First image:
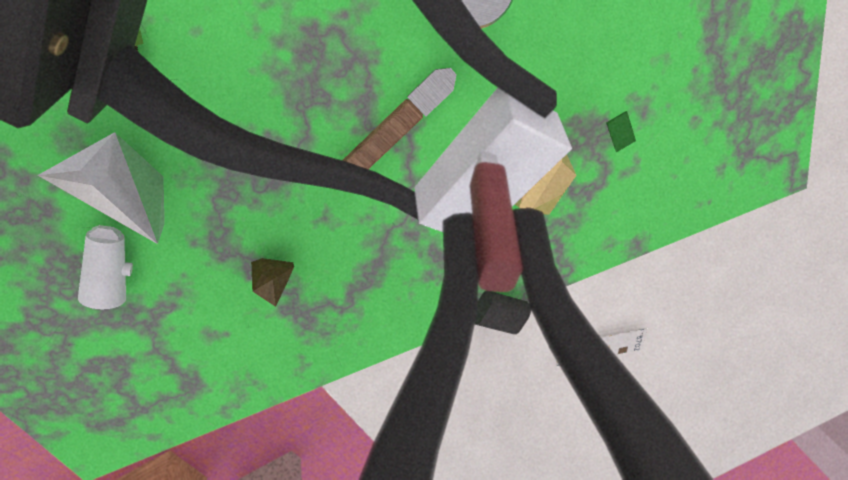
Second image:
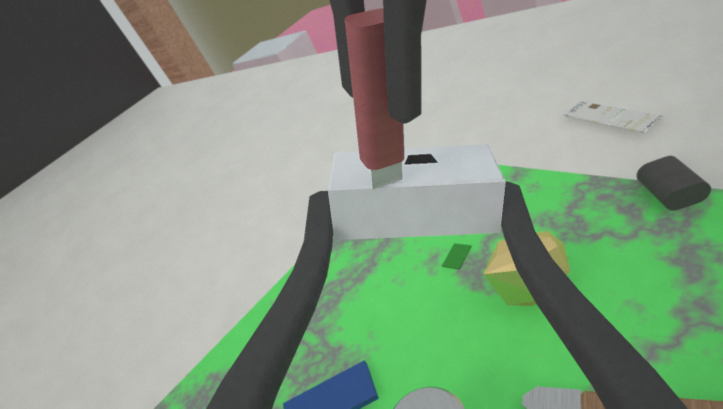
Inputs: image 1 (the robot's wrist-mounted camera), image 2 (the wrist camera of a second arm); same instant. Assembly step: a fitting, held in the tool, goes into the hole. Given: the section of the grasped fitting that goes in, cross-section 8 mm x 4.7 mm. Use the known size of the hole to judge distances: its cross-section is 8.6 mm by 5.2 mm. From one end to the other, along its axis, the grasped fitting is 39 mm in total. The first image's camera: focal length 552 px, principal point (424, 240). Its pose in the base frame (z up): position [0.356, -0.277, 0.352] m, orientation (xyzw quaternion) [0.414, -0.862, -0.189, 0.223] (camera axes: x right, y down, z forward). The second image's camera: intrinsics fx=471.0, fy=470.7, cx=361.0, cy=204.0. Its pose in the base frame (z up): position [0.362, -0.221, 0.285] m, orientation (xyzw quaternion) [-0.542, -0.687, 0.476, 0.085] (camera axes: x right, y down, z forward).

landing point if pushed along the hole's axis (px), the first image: (484, 160)
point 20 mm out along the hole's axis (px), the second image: (419, 85)
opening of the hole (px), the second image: (420, 158)

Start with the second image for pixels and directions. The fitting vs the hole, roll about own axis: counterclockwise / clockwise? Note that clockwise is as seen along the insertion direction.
counterclockwise

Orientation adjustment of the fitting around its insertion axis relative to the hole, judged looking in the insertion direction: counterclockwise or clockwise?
clockwise
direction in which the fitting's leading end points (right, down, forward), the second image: [0.09, 0.77, 0.64]
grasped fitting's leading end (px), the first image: (485, 162)

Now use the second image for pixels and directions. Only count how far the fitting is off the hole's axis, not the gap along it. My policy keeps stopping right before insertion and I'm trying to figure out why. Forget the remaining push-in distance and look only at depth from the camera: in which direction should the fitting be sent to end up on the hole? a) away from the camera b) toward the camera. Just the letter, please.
a

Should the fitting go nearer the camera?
No
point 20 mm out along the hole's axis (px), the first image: (509, 252)
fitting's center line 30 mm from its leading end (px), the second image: (375, 63)
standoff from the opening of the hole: 1 mm
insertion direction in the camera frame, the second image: [0.07, 0.84, 0.54]
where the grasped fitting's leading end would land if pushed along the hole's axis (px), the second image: (383, 182)
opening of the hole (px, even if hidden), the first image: (494, 198)

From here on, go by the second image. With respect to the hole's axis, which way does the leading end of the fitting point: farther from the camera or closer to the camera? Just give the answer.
farther

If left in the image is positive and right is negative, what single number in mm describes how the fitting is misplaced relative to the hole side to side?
+10 mm
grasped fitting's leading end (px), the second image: (383, 179)
